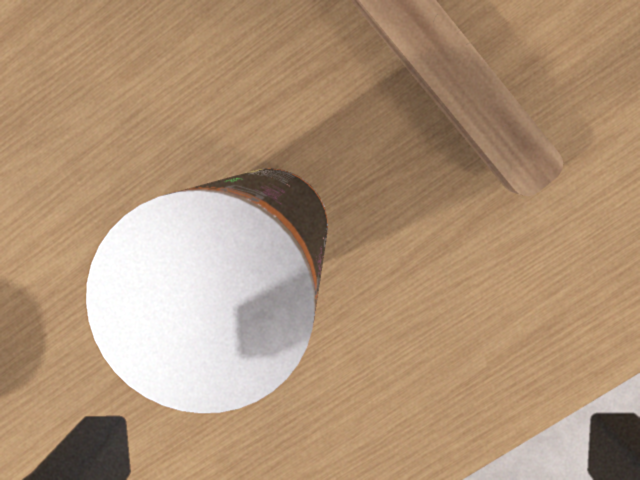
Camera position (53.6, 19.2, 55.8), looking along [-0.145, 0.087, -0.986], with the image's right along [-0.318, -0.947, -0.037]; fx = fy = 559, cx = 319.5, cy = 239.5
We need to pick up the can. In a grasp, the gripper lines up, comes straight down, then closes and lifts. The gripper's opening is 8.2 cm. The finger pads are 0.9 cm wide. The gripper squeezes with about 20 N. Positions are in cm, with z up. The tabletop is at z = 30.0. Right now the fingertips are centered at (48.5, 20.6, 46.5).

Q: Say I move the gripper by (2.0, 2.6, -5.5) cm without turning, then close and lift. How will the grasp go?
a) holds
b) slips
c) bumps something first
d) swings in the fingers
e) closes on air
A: a

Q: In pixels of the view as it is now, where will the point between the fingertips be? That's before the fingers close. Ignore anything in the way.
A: (236, 302)

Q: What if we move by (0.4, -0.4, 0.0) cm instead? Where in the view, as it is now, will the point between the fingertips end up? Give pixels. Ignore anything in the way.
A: (369, 415)

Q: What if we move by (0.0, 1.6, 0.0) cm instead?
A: (273, 468)
